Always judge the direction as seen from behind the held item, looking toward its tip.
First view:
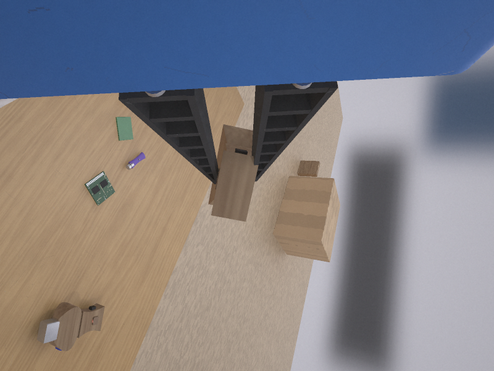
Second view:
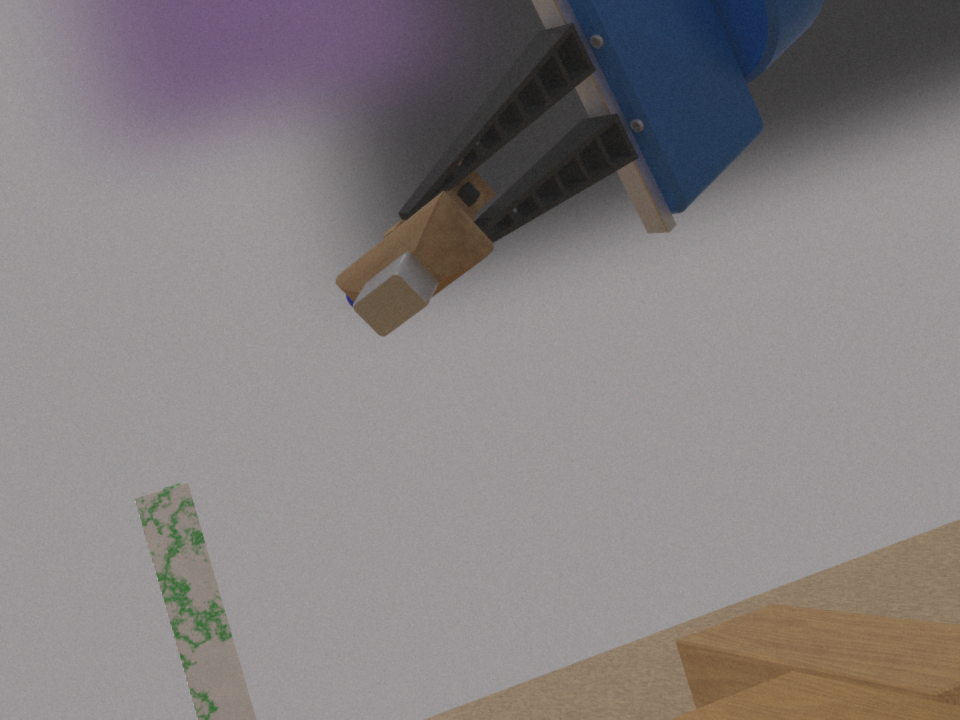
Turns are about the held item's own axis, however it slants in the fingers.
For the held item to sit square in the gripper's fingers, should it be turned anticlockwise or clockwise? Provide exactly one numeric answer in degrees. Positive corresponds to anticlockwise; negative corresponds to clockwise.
+15
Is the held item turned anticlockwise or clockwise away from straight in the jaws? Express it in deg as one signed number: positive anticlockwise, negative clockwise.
-15
